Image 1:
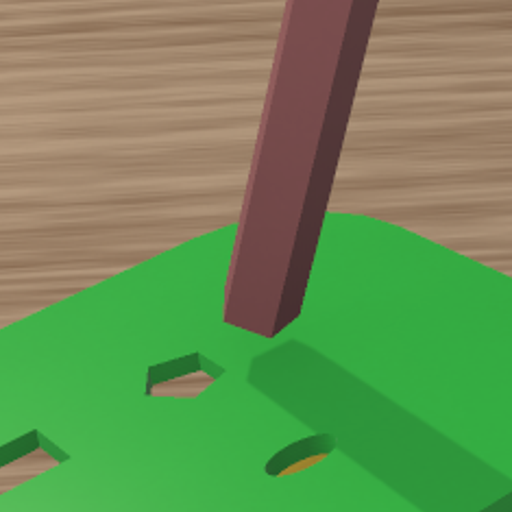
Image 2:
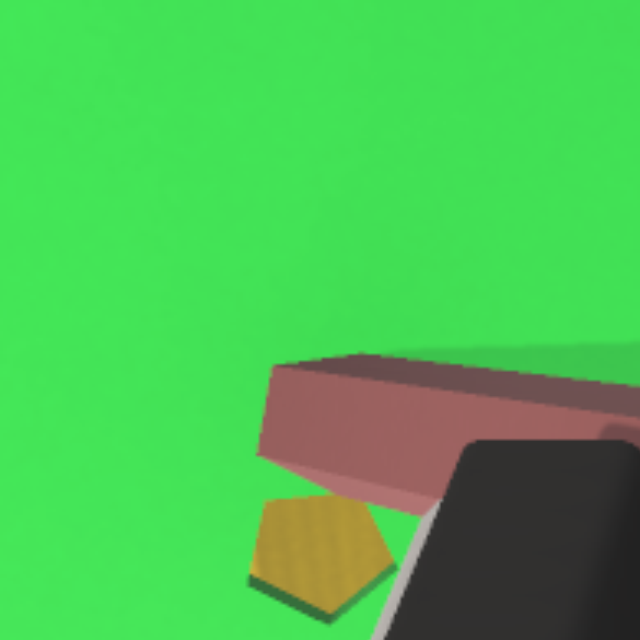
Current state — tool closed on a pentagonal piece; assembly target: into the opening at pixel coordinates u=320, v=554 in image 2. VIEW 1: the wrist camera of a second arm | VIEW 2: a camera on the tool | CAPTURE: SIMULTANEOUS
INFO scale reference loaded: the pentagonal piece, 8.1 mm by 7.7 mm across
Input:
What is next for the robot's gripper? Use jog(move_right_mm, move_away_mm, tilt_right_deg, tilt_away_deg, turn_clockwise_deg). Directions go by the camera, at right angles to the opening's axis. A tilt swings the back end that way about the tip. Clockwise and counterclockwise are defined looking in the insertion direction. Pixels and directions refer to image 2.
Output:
jog(0.3, 9.1, -18, 13, 0)
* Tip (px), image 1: (257,309)
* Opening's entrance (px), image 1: (182,376)
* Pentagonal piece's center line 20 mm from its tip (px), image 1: (294,149)
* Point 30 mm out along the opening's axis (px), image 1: (125,99)
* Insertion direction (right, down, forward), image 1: [0.16, 0.90, 0.40]
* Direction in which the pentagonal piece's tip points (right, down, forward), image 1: [-0.17, 0.80, 0.57]
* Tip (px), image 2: (326,420)
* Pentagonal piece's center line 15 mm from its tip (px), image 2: (422,438)
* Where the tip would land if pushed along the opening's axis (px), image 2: (327,402)
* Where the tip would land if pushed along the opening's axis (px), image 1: (264,343)

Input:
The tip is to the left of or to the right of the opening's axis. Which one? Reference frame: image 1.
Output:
Right
